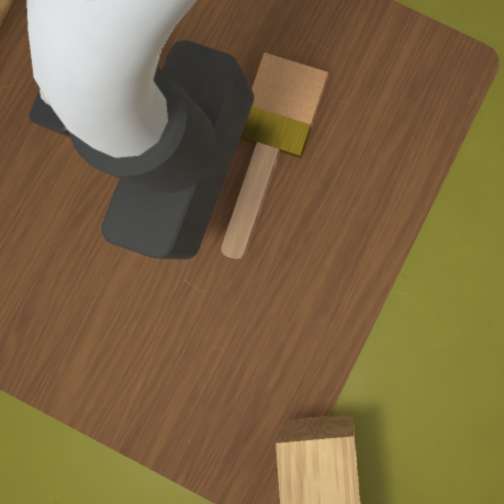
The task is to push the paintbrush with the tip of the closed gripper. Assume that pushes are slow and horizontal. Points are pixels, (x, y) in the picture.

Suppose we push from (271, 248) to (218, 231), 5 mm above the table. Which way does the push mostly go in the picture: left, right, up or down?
left

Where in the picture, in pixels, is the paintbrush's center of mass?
(271, 139)

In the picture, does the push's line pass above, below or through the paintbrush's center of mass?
Below it

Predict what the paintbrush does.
It slides, and turns clockwise by about 15° (seen from above).
